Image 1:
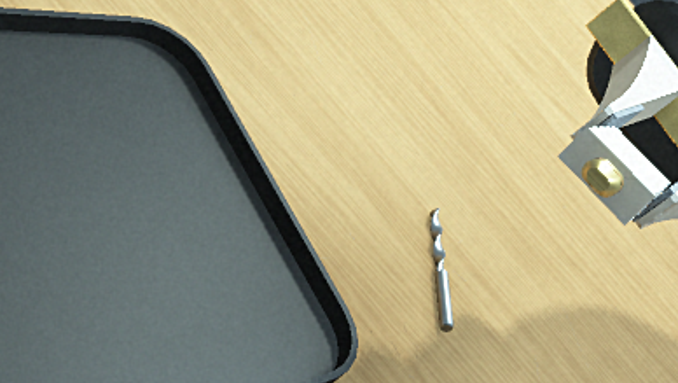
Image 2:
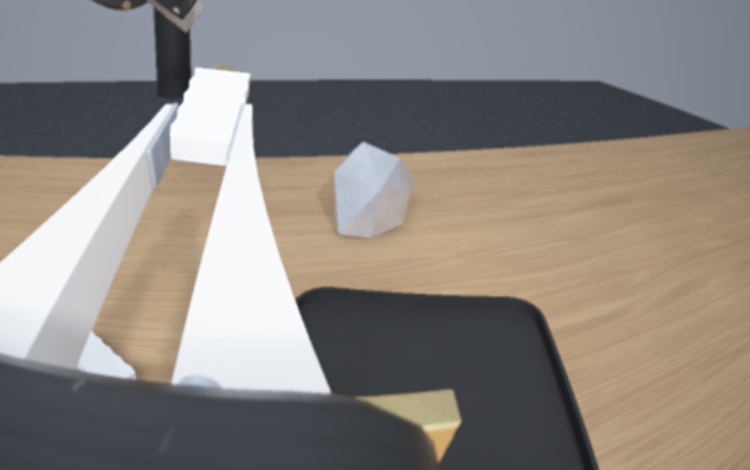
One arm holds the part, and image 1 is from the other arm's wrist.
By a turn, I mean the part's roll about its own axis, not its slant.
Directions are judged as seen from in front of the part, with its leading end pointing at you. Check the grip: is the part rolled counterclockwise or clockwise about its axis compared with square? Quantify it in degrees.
counterclockwise, 7.4°

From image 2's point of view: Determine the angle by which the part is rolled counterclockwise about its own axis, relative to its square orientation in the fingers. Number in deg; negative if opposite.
-7.4

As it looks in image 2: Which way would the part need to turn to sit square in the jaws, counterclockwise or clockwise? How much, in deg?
counterclockwise, 7.4°
